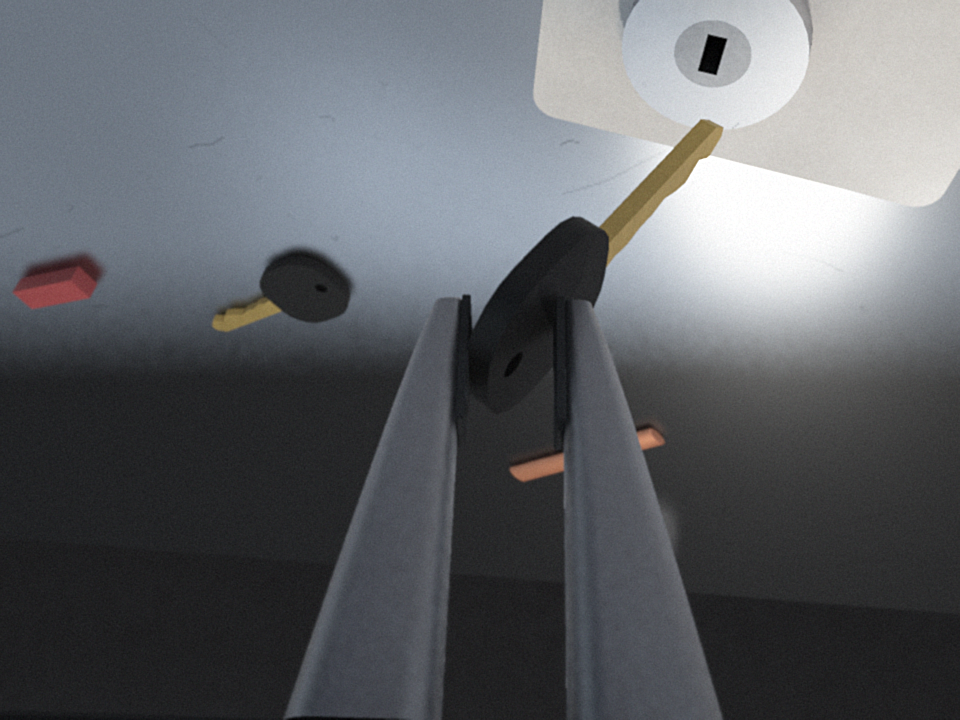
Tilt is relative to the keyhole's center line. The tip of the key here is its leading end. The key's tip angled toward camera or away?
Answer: toward
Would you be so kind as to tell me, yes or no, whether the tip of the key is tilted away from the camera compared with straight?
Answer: No
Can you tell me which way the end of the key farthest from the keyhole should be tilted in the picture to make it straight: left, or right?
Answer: Right
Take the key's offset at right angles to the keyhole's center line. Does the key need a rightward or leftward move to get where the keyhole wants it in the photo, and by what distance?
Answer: Leftward, 3 mm
